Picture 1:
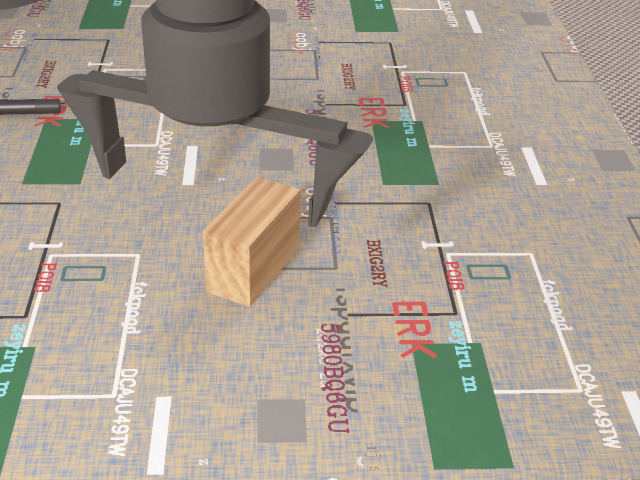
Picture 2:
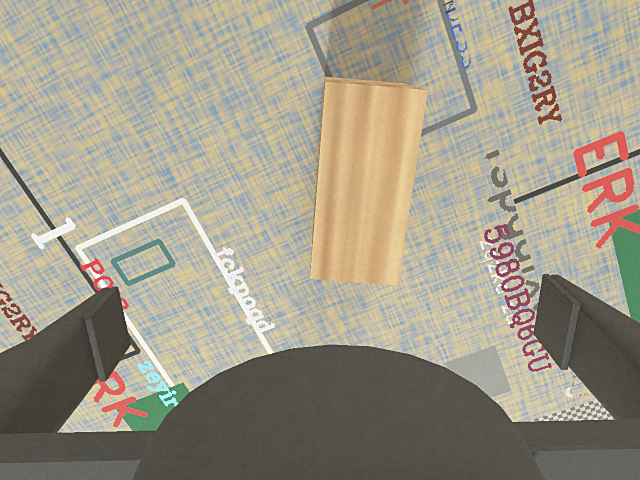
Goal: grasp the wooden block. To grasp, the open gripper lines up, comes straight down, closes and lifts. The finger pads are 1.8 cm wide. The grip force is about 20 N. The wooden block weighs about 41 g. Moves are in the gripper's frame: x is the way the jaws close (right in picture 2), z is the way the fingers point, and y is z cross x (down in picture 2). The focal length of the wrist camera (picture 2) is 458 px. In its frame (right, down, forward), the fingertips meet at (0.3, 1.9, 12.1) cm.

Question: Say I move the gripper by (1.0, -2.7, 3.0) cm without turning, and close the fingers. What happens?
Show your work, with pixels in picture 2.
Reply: Open fingertips: (180, 186) and (539, 174)
Their height above the table: 3.6 cm
Way in: clear.
The fingers overlap it by 0.6 cm from their tips.
Width at the pads: 2.9 cm
Once gripped, the pads press on it head-on.
Weight: about 41 g
Center of mass: (359, 175), 0.2 cm horizontally from the middle of where it's gripped
The pads can hold that.
Answer: It's held firmly, and lifts cleanly.
